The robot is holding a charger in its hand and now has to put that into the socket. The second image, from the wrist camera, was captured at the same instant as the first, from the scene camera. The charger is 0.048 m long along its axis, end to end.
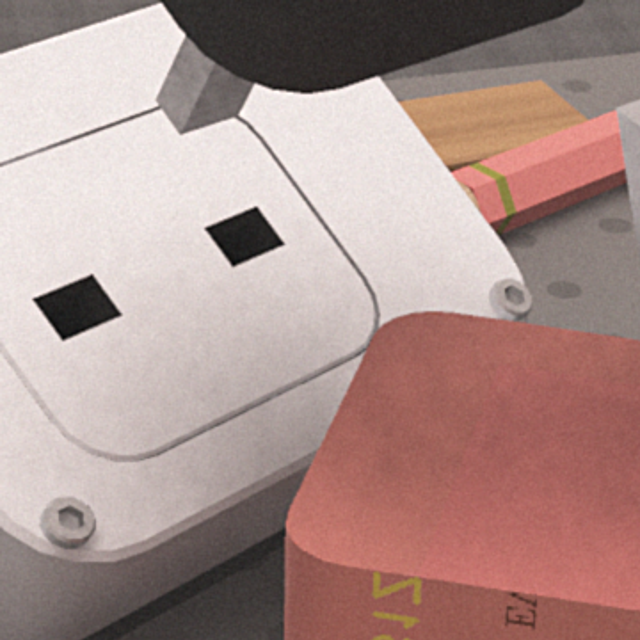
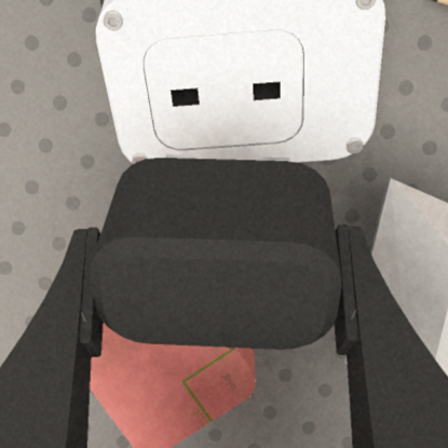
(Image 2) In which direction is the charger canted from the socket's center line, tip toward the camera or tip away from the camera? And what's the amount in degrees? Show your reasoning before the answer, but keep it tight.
Tip at x=227, y=162
30 mm back along its center line: x=219, y=242
If it were straight, that would be at x=230, y=249
The difference has a component of 7.6 px toward the camera
At about 3.78 px/mm, that's 7.6 / 3.78 = 2.0 mm
Its back end leans asin(2.0 / 30) = 4° that way, so its tip points away from the camera
Final answer: away, 4°

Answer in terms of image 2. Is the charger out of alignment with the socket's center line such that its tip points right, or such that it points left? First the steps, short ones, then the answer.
Tip at x=227, y=162
30 mm back along its center line: x=219, y=242
If it were straight, that would be at x=230, y=249
The difference has a component of 10.5 px left
At about 5.09 px/mm, that's 10.5 / 5.09 = 2.1 mm
Its back end leans asin(2.1 / 30) = 4° that way, so its tip points right
Final answer: right

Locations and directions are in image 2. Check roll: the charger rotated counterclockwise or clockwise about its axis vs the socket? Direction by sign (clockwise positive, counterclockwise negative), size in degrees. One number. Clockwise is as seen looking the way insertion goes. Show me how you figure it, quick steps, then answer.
Across its tip, its midline runs from x=166, y=160 to x=288, y=164
Matched to the socket, that would run from x=167, y=164 to x=289, y=160
So it's rolled about 4° clockwise
Final answer: 4

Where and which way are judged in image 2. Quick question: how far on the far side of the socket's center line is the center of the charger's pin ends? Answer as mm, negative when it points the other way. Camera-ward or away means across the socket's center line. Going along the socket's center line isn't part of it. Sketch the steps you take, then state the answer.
Image 2: tip at x=227, y=162, socket at x=225, y=94
Image 1: tip at x=294, y=80, socket at x=164, y=270
Let g be the gap along the axis, d the offset away from image 2's camera, and s the offset to the right in image 2
s ≈ -0.2 mm
In image 2 it looks 15.3 mm out along the axis: 0.48 g + 0.88 d = 15.3
In image 1 it looks 20.9 mm out along the axis: 0.64 g - 0.35 d + 0.69 s = 20.9
Solving: g = 32.6 mm, d = -0.4 mm
Final answer: -0.4
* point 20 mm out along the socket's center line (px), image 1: x=243, y=161
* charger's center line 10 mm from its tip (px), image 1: x=330, y=11
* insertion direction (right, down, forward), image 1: [-0.54, 0.47, 0.69]
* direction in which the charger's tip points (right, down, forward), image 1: [-0.46, 0.50, 0.73]
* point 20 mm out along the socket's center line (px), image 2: x=227, y=134
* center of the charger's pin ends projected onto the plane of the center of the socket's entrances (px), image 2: x=225, y=92
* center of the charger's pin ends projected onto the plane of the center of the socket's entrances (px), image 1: x=160, y=266
